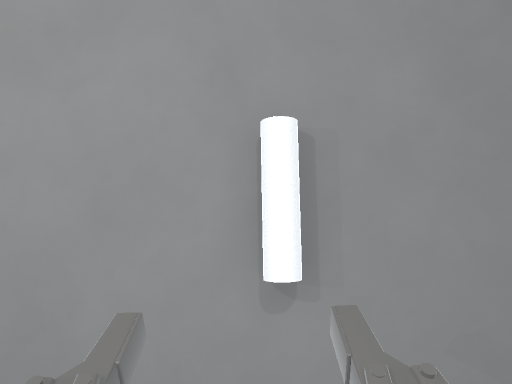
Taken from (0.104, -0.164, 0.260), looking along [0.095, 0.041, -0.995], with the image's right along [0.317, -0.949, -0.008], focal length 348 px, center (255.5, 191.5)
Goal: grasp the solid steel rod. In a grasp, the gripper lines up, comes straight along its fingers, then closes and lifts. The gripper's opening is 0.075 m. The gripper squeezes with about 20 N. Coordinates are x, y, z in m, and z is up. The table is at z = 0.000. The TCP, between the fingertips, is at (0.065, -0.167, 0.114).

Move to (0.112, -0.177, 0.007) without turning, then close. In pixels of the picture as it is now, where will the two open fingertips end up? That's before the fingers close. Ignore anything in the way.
(228, 225) and (332, 221)

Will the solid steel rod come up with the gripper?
Yes
